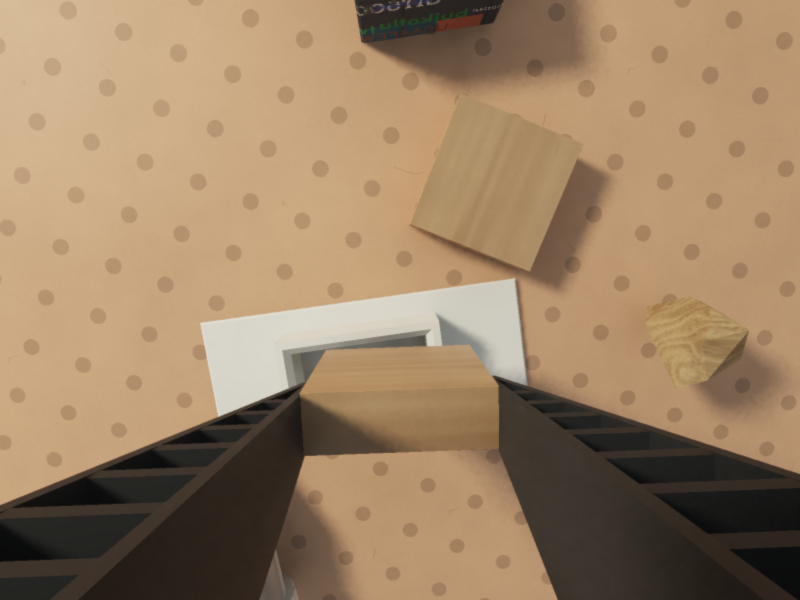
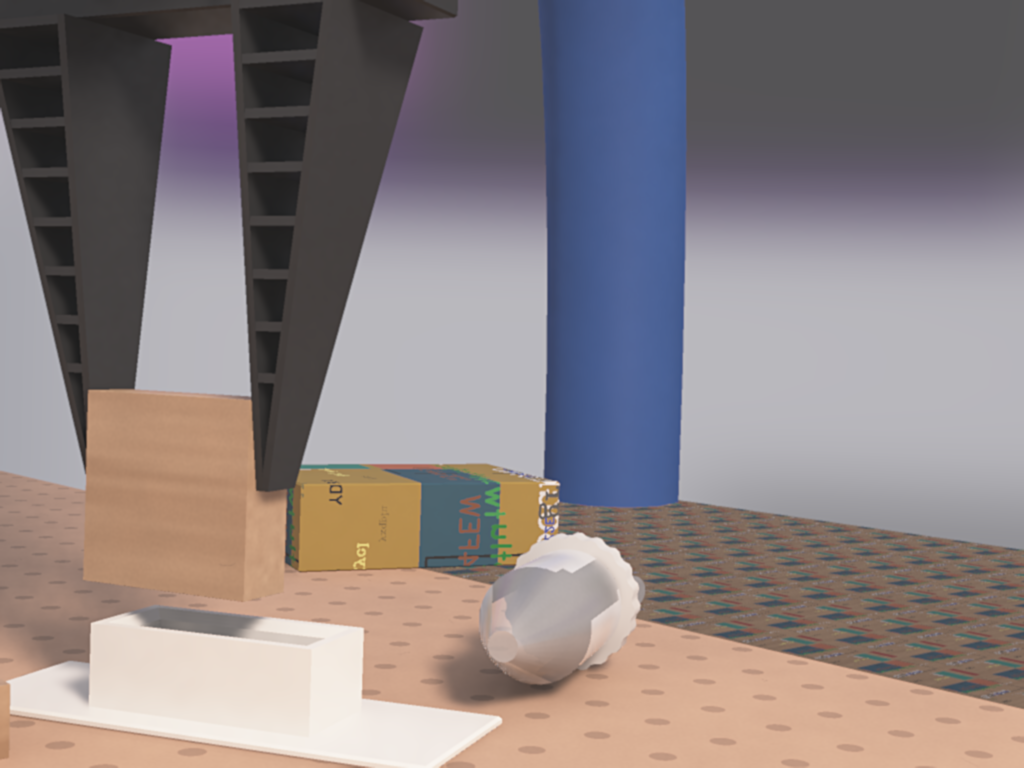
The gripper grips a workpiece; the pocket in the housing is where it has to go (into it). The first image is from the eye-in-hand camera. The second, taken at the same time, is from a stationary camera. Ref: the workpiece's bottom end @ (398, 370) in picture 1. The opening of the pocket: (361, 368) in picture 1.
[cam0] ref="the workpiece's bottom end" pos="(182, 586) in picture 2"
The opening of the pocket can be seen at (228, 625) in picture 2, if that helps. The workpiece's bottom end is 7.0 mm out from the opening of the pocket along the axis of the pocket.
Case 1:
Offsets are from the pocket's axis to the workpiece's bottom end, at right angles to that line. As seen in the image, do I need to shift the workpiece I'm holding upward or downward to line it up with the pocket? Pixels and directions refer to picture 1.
downward
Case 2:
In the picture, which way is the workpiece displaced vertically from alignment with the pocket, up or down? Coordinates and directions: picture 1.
Up
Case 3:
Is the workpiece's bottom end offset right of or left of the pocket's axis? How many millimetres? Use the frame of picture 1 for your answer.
Right, 11.0 mm
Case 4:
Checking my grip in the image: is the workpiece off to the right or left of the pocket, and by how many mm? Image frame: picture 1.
Right, 11.0 mm
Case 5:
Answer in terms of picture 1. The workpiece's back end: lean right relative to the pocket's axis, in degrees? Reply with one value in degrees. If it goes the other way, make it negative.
0
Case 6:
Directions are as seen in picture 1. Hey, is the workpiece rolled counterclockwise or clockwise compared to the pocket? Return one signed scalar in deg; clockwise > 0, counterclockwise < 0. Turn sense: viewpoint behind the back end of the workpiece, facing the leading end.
6
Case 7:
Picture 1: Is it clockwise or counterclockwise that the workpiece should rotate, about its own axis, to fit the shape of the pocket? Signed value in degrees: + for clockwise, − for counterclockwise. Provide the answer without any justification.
-6
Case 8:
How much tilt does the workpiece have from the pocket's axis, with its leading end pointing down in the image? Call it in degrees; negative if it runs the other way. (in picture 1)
0
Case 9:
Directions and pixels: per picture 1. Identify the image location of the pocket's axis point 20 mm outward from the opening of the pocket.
(356, 388)
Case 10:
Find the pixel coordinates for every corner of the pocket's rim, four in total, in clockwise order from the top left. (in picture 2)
(121, 621), (160, 609), (335, 629), (302, 642)
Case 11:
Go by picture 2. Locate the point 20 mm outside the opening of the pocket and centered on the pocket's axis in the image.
(231, 527)
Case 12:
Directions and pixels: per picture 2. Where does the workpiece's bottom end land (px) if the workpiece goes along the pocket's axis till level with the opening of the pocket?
(181, 620)
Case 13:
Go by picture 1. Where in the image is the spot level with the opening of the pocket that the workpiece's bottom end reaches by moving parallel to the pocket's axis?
(398, 364)
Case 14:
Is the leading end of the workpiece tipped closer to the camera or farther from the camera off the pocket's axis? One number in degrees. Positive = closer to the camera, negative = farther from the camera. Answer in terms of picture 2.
0
